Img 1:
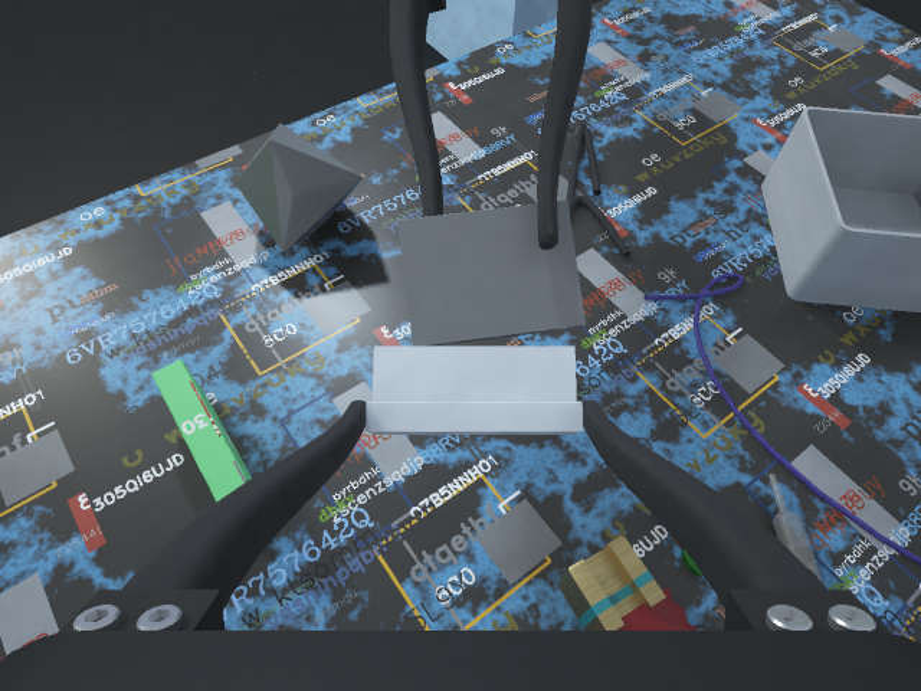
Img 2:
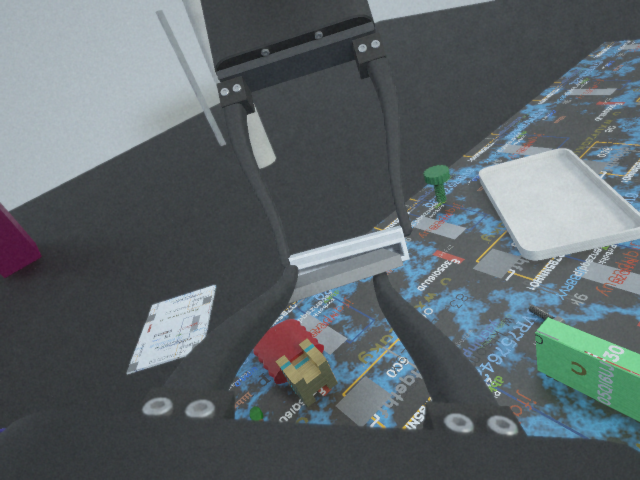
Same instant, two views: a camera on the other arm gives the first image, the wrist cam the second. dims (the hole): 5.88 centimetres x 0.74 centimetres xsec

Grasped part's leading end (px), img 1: [499, 337]
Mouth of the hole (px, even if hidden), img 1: [474, 349]
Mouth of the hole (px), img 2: [348, 263]
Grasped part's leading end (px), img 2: [332, 269]
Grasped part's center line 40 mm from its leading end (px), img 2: [338, 280]
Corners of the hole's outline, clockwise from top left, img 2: [293, 271], [400, 242], [404, 255], [297, 284]
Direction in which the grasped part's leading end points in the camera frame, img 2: [-0.05, -0.06, 1.00]
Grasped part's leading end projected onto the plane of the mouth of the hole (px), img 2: [333, 267]
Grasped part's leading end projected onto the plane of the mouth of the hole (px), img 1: [499, 349]

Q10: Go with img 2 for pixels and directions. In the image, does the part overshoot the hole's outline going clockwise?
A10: No.

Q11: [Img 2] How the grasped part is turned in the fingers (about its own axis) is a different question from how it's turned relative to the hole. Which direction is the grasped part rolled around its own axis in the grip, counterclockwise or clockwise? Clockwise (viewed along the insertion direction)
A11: Counterclockwise

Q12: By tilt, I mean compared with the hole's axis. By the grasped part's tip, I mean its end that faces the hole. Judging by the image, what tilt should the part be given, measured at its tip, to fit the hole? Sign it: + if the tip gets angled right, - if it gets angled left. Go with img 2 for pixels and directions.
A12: 5°

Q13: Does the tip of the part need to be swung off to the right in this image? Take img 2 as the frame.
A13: Yes.

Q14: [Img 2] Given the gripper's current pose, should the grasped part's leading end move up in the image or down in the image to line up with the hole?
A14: Up

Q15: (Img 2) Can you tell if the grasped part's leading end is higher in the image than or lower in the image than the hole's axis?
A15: Lower

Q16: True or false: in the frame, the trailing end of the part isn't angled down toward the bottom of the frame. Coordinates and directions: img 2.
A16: True

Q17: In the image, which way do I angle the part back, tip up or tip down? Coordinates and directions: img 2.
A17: Tip up
